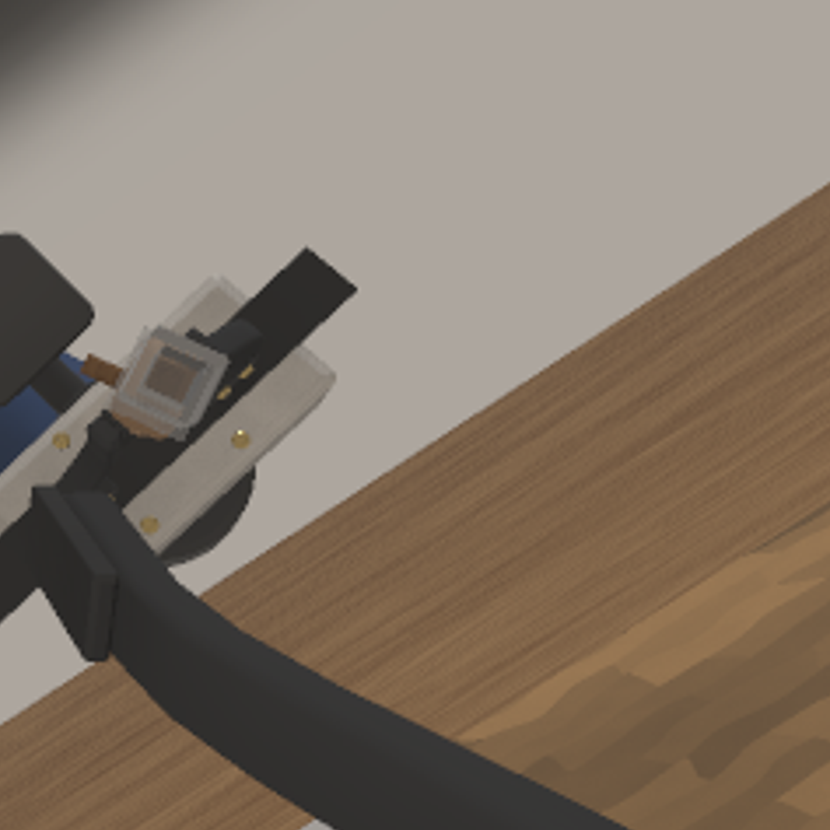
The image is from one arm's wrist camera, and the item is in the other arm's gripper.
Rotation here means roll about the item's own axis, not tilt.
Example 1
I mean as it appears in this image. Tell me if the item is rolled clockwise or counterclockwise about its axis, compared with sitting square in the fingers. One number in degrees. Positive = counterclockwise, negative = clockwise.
18.8

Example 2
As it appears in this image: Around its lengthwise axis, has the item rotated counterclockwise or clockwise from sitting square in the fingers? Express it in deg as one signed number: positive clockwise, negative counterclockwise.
-18.8

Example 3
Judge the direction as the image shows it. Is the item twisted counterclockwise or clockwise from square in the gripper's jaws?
Counterclockwise
